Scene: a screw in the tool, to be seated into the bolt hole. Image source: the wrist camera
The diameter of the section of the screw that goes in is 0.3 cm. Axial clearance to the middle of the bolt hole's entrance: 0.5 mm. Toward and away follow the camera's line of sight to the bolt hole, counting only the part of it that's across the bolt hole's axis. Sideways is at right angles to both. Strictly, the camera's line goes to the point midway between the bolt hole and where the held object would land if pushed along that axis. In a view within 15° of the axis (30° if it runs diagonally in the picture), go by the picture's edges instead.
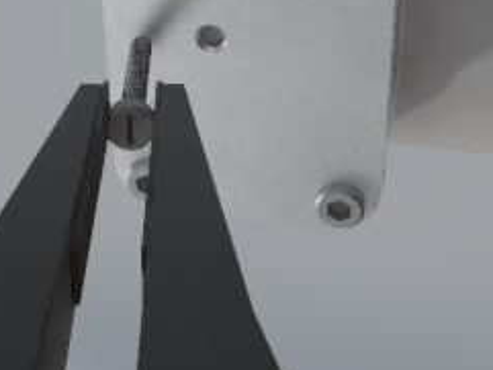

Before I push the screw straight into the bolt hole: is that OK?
No. Tilt the screw's tail end 8° left and 15° farther from the camera, pivoting on its tip. Shift the screw 8 mm right and 6 mm closer to the camera. Then guide it straight in.
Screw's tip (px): (140, 46)
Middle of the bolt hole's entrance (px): (211, 39)
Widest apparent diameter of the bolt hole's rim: 24 px
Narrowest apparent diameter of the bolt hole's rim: 20 px
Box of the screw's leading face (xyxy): [130, 36, 151, 56]
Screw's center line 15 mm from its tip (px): (135, 89)
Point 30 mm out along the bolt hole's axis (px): (151, 174)
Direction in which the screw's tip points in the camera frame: [0.00, -0.34, 0.94]
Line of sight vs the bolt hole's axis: 34°
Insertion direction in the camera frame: [0.23, -0.50, 0.83]
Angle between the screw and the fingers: 0°
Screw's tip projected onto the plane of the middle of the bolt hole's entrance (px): (142, 44)
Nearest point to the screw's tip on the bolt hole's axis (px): (210, 41)
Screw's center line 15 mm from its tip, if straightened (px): (108, 107)
